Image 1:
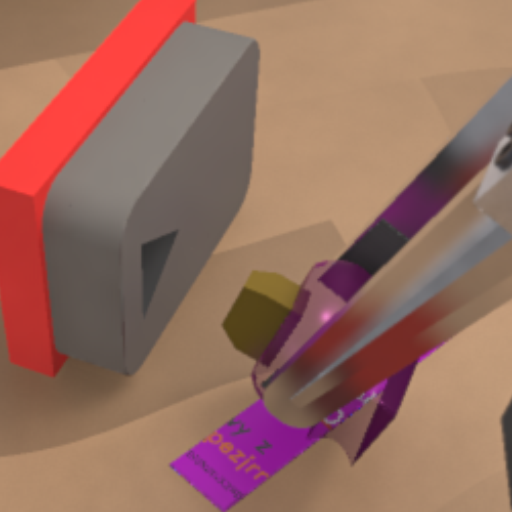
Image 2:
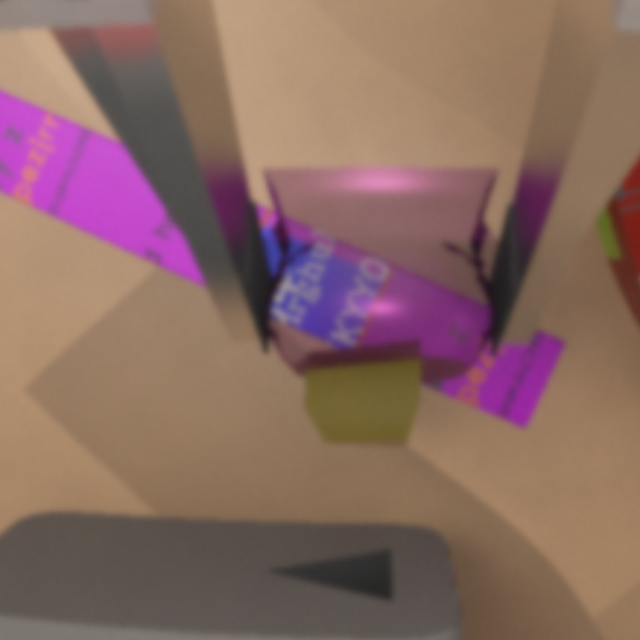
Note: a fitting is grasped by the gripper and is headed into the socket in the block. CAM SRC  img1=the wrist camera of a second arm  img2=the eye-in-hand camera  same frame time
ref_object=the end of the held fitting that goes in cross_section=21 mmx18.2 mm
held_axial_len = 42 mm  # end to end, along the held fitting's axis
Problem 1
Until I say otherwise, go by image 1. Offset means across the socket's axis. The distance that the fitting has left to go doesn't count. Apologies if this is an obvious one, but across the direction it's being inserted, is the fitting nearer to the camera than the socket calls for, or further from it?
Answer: nearer

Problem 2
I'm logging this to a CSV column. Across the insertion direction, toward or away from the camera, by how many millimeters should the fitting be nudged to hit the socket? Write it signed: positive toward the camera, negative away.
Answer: -6.5

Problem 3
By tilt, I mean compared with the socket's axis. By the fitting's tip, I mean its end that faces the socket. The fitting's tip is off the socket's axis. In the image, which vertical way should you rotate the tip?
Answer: Down

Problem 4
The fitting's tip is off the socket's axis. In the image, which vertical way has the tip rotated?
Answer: Up

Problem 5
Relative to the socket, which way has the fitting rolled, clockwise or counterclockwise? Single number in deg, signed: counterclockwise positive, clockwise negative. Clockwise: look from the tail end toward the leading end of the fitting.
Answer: 0

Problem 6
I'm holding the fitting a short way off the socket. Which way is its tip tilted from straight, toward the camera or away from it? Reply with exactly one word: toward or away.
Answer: toward

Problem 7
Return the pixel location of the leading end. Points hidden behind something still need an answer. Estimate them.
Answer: (239, 293)

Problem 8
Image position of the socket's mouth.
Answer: (154, 265)

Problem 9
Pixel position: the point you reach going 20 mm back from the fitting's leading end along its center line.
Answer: (313, 337)

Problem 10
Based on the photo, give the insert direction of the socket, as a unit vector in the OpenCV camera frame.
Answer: [-0.92, -0.31, 0.25]

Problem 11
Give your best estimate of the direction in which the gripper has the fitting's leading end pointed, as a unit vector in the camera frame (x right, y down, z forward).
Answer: [-0.87, -0.50, -0.01]

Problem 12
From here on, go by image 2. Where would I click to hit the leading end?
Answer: (380, 443)

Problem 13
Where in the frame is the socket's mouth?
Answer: (349, 572)

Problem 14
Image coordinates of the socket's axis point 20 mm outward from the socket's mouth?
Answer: (349, 459)

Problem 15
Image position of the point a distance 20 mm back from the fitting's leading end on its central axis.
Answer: (380, 321)

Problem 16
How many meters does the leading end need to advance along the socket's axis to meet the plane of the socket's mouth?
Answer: 0.0238 m

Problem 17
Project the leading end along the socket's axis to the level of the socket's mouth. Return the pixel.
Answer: (378, 582)

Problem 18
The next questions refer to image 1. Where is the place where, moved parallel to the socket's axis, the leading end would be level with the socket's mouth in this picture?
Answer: (145, 264)
